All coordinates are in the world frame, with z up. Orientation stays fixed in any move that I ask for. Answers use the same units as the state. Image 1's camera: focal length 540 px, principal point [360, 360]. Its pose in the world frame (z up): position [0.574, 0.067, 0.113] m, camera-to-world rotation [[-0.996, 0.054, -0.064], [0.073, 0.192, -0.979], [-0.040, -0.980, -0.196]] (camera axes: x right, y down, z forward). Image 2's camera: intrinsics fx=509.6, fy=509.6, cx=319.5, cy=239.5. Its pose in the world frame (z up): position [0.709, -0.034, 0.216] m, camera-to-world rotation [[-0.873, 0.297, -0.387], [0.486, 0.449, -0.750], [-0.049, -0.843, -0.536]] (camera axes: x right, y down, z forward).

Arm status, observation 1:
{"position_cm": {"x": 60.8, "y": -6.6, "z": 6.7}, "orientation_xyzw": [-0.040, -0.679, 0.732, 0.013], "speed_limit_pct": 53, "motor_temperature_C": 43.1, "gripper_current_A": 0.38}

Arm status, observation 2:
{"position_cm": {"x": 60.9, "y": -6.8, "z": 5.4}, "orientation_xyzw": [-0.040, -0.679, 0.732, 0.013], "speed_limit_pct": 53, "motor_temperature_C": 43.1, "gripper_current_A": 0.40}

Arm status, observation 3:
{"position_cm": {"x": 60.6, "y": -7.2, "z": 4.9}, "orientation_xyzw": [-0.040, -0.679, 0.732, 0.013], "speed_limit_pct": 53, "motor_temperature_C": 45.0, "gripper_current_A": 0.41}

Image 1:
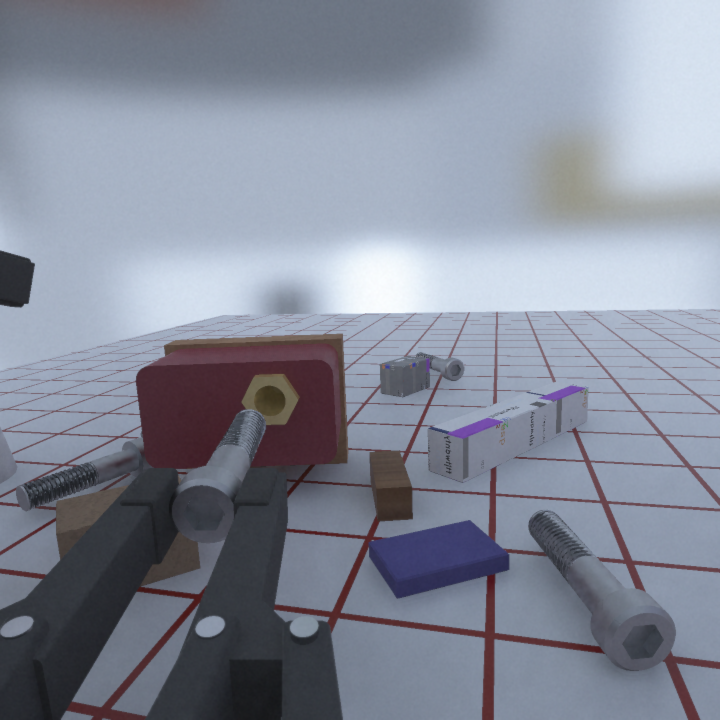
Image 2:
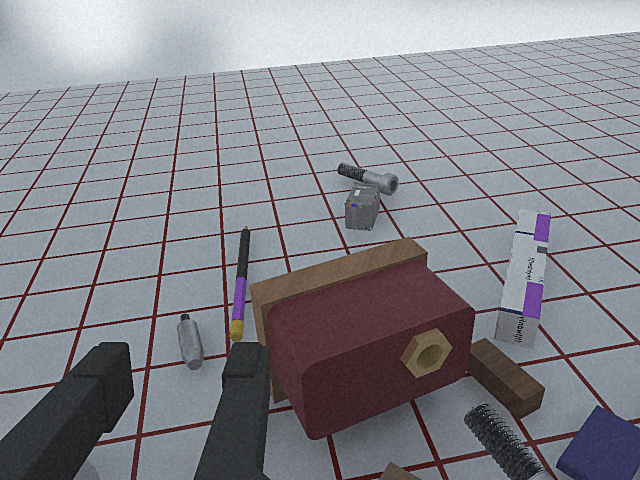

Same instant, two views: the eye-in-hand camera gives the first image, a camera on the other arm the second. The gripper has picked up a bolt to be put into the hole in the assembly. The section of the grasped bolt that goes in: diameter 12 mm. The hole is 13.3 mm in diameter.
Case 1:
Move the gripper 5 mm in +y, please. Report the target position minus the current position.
{"x": 0.0, "y": 0.5, "z": 0.0}

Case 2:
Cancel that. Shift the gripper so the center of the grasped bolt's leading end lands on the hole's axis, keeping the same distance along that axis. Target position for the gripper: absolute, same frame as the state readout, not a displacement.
{"x": 60.5, "y": -7.2, "z": 4.8}

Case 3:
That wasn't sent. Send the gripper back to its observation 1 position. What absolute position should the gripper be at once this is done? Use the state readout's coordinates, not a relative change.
{"x": 60.8, "y": -6.6, "z": 6.7}
